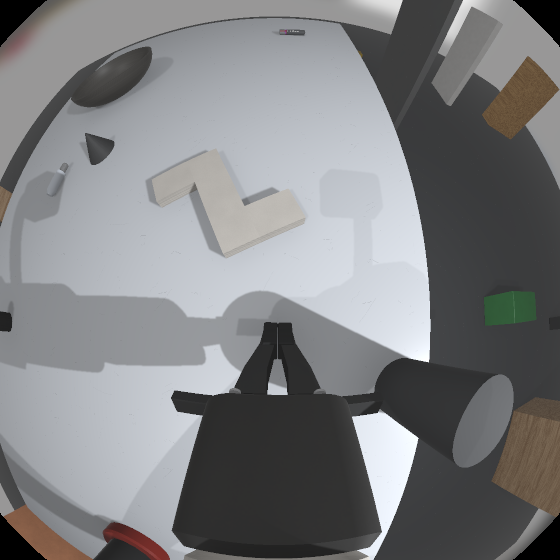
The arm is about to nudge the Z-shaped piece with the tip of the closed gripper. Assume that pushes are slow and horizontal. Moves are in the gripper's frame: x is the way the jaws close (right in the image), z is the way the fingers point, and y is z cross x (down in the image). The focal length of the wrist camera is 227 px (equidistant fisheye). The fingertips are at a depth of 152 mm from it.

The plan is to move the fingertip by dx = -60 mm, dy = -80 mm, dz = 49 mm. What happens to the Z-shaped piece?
It slides, and turns clockwise by about 25° (seen from above).

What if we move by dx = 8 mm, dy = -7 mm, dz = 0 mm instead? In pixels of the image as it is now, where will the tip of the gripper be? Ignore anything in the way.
(290, 321)

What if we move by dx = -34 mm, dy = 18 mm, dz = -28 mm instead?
(224, 376)

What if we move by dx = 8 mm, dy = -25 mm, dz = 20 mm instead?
(289, 286)
